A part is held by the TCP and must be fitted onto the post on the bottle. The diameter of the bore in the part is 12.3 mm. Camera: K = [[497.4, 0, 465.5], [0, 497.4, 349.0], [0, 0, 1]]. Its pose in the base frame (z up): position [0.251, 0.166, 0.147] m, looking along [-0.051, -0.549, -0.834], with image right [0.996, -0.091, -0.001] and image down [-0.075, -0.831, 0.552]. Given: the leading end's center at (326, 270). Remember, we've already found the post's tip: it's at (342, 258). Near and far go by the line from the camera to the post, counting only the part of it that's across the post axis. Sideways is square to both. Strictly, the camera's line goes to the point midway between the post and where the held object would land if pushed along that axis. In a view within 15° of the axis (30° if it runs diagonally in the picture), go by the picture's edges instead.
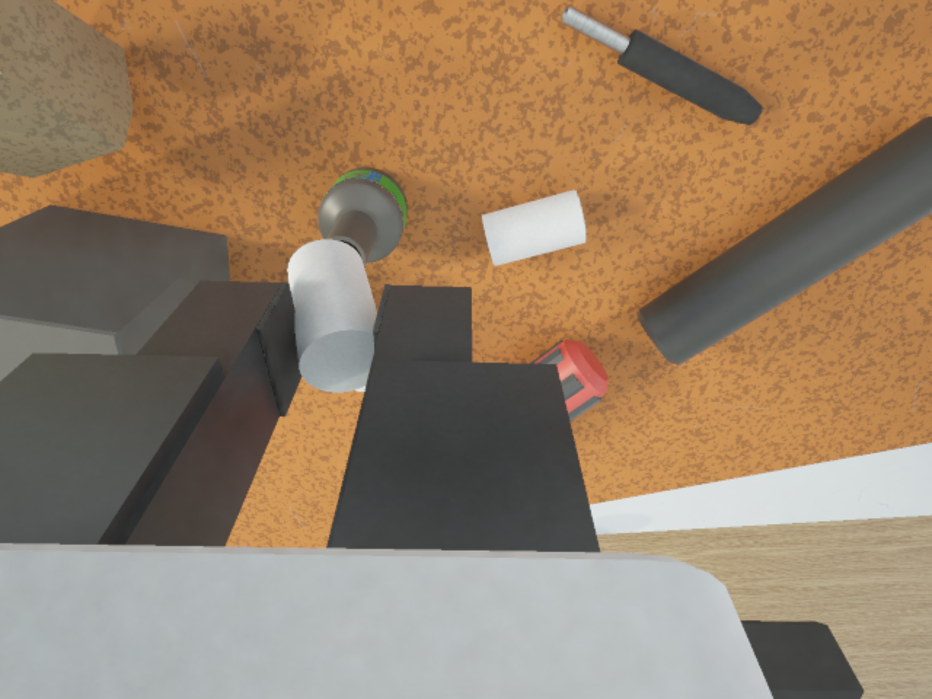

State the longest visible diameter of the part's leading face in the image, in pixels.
75
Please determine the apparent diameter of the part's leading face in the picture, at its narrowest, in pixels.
60
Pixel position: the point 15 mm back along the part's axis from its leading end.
(336, 317)
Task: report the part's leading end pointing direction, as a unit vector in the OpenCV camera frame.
[-0.30, -0.69, 0.65]
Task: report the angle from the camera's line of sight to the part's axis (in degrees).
36
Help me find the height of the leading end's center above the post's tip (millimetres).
13.7
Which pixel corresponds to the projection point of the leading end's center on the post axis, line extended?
(328, 284)
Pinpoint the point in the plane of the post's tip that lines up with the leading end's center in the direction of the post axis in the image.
(340, 245)
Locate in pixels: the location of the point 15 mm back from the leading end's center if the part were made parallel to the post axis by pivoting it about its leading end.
(307, 304)
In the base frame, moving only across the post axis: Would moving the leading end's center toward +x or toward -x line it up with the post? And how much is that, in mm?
0.2 mm -x
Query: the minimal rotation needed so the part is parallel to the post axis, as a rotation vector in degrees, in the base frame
[-14, -17, 0]
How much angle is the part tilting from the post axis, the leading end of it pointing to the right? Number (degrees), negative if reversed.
-22
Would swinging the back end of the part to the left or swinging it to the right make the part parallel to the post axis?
left
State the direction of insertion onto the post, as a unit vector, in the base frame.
[0.00, 0.00, -1.00]
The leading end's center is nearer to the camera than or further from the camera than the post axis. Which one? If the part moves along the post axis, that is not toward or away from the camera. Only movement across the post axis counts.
nearer
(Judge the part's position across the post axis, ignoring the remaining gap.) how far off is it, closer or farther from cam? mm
closer, 2.6 mm
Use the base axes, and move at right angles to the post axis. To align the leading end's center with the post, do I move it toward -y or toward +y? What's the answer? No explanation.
-y
